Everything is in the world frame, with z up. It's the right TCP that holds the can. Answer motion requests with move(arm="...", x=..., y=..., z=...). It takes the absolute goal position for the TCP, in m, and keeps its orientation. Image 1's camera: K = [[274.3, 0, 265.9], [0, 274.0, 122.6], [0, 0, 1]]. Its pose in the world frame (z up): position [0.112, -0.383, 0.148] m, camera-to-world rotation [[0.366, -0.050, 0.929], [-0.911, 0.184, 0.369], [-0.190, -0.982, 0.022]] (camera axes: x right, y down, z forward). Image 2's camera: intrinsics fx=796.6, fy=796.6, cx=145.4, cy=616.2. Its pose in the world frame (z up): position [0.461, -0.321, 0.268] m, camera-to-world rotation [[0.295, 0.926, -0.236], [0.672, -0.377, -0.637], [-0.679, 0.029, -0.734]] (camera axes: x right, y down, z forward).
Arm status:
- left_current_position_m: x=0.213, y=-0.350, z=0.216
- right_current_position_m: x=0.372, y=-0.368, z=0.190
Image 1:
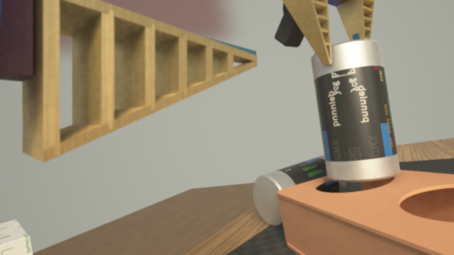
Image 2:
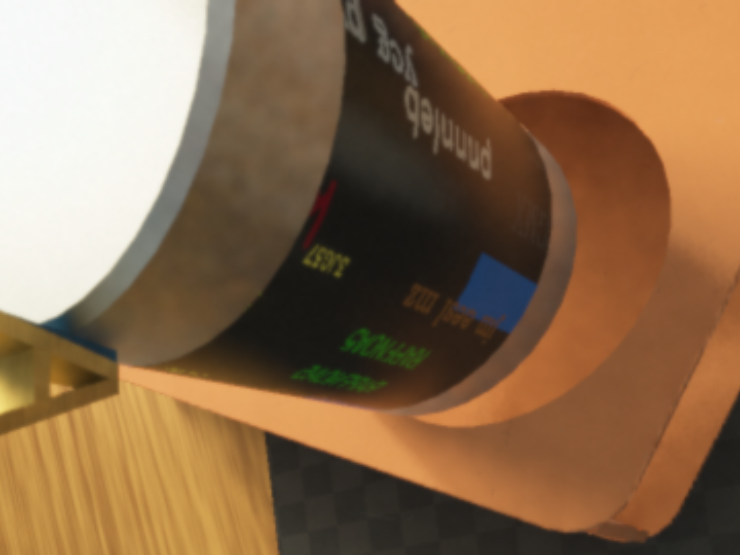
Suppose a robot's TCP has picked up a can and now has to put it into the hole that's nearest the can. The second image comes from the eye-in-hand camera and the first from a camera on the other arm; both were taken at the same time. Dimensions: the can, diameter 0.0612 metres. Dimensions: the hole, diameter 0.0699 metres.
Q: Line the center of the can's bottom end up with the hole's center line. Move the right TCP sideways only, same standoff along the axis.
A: move(arm="right", x=0.375, y=-0.358, z=0.190)
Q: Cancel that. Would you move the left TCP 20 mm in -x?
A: move(arm="left", x=0.193, y=-0.350, z=0.216)
